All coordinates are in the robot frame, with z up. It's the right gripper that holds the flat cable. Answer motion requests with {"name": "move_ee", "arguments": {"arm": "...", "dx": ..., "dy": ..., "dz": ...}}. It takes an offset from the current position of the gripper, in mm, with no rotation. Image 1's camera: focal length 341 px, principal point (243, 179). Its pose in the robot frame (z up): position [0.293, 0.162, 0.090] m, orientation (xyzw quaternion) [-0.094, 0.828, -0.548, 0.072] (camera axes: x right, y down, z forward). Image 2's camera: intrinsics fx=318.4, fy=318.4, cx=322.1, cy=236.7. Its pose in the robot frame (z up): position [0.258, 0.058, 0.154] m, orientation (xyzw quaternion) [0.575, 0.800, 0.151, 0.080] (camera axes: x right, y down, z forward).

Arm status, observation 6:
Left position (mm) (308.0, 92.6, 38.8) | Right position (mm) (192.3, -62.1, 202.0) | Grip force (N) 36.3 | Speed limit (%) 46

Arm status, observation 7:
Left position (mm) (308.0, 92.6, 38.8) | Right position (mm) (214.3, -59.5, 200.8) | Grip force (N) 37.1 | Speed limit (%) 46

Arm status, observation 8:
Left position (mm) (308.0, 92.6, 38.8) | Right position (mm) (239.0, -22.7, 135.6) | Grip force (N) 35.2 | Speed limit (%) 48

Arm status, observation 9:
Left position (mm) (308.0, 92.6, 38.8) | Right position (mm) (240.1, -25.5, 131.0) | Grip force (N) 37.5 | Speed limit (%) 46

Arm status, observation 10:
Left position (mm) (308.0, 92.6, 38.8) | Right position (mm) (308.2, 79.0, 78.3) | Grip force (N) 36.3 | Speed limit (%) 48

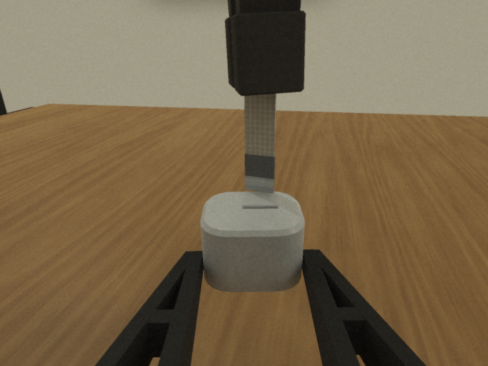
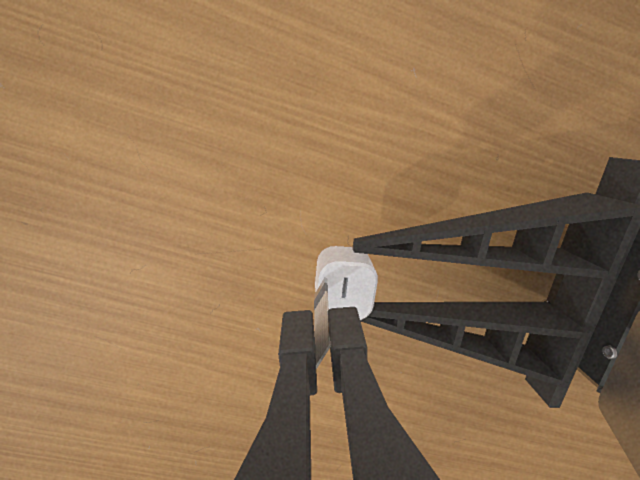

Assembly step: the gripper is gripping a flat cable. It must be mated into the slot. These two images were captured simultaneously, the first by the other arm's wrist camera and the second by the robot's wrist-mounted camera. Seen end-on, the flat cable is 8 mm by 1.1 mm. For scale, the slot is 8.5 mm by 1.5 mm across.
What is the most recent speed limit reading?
48%

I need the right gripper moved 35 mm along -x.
{"name": "move_ee", "arguments": {"arm": "right", "dx": -35.0, "dy": 0.0, "dz": 0.0}}

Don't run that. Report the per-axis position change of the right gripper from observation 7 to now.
(93.9, 138.5, -122.5)

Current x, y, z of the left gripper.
(308.0, 92.6, 38.8)

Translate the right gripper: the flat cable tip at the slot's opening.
{"name": "move_ee", "arguments": {"arm": "right", "dx": -1.8, "dy": 8.7, "dz": -0.3}}
